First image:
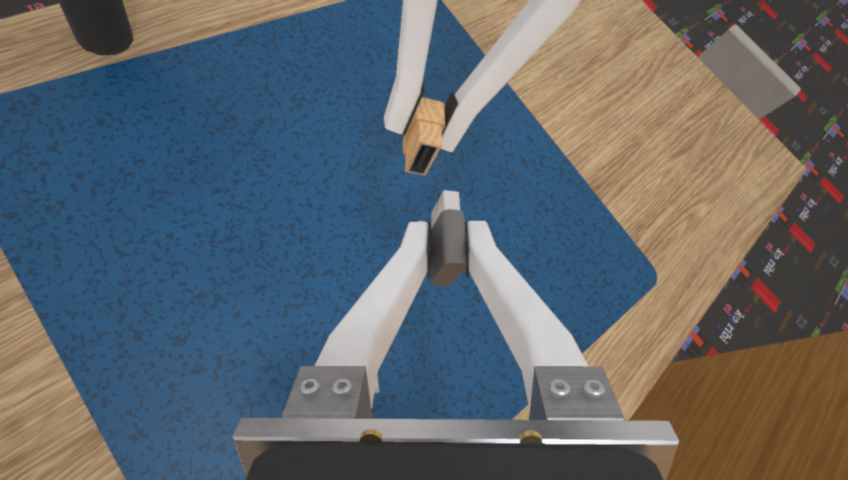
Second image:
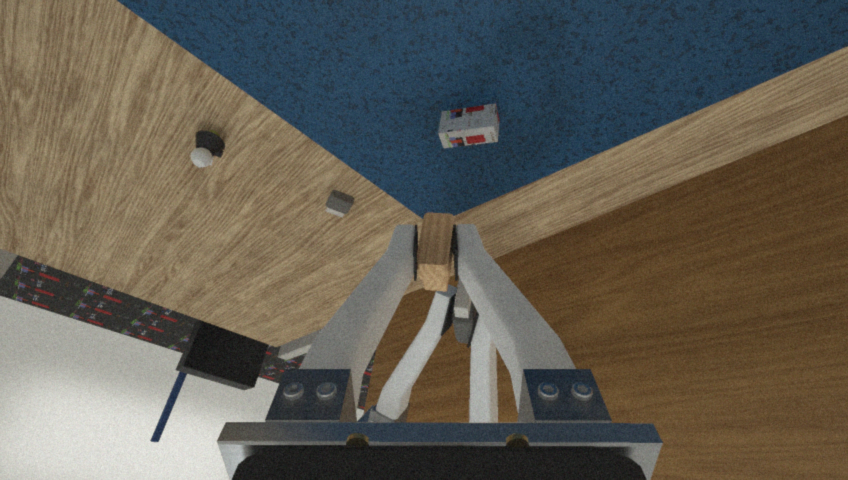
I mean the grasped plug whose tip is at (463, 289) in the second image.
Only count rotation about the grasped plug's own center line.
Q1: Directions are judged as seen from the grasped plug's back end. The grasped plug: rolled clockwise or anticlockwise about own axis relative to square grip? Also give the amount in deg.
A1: 17° clockwise

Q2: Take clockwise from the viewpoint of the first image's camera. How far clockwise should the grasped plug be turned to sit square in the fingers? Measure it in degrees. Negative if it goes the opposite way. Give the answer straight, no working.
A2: -17

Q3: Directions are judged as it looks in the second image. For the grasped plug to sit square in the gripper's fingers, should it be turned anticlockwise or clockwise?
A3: clockwise

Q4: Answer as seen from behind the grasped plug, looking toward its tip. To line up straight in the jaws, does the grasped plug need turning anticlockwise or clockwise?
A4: anticlockwise
